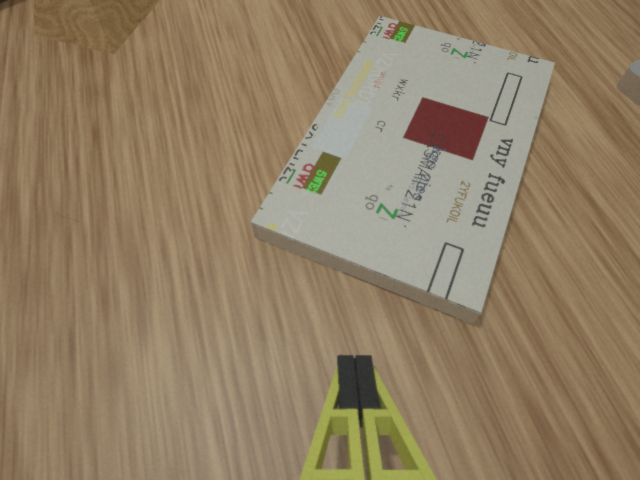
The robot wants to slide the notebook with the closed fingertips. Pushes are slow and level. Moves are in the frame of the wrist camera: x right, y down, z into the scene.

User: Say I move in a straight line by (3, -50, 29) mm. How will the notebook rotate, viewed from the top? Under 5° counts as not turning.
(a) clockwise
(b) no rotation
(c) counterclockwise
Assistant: a
